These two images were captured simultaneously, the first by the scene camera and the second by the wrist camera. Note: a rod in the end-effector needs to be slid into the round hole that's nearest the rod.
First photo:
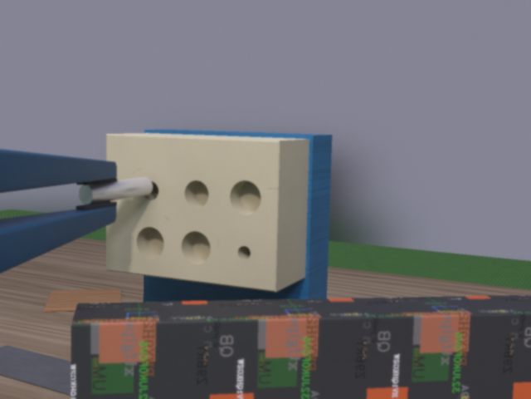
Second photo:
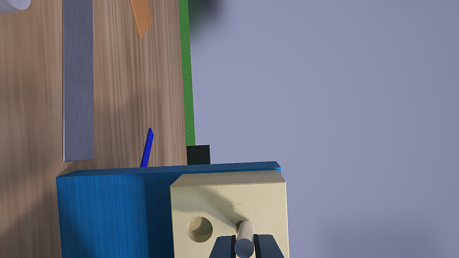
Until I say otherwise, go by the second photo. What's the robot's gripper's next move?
Swing the rod's rear end 2° right and 9° away from the camera, pivoting on its leading end. Shift the rod 2 mm left and 1 mm away from the camera. Then slide it straight in.
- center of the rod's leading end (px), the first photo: [145, 186]
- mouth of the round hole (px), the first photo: [150, 190]
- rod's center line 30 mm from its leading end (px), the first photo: [96, 193]
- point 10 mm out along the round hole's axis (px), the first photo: [138, 192]
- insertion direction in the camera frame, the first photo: [0.41, -0.09, 0.91]
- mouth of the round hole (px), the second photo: [242, 228]
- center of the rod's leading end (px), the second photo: [246, 228]
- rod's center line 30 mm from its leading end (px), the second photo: [244, 244]
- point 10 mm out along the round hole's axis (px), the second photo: [242, 235]
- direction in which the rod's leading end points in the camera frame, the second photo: [0.09, 0.11, 0.99]
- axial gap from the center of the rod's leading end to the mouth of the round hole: 3 mm
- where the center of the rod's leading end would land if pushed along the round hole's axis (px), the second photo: [246, 226]
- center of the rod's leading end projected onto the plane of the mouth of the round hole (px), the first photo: [149, 185]
